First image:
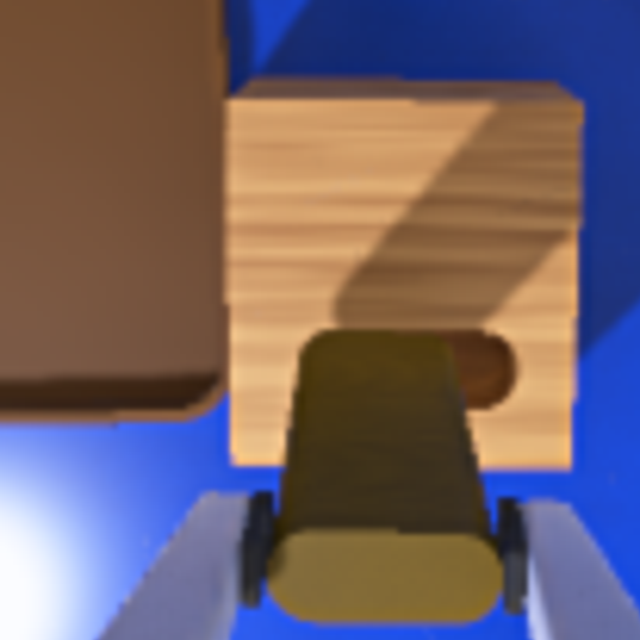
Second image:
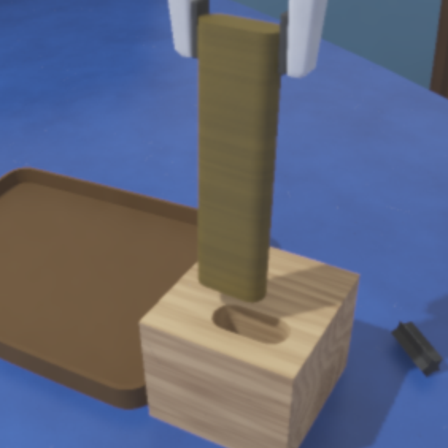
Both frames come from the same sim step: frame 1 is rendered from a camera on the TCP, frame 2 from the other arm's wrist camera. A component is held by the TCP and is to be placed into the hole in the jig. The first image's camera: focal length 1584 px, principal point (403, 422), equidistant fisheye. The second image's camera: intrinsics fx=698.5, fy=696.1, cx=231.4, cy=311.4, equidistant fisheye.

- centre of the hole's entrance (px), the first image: (433, 370)
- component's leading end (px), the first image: (376, 362)
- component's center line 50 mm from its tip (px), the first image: (380, 458)
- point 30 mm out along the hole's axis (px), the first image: (437, 421)
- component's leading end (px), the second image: (231, 285)
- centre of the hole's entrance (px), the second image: (250, 323)
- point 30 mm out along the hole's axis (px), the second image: (252, 251)
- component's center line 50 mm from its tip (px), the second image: (236, 154)
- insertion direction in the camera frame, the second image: [0.00, 0.77, 0.64]
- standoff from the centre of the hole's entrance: 1.0 cm
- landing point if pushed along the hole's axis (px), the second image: (231, 309)
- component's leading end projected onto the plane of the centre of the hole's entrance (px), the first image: (377, 346)
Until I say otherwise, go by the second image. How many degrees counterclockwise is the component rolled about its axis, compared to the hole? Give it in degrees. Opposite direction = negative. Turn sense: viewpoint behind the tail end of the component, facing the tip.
-1
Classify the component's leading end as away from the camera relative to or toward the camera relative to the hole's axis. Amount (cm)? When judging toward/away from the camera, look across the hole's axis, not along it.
away, 0.8 cm
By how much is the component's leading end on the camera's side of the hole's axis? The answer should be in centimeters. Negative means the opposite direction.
-0.8
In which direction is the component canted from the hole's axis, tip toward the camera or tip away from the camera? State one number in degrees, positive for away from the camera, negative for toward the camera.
+1
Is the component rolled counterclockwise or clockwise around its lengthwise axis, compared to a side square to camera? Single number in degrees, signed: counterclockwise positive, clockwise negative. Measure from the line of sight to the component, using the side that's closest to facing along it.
-28
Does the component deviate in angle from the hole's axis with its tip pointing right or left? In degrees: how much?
left, 1 degree
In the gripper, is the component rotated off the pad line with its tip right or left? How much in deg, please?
left, 1 degree
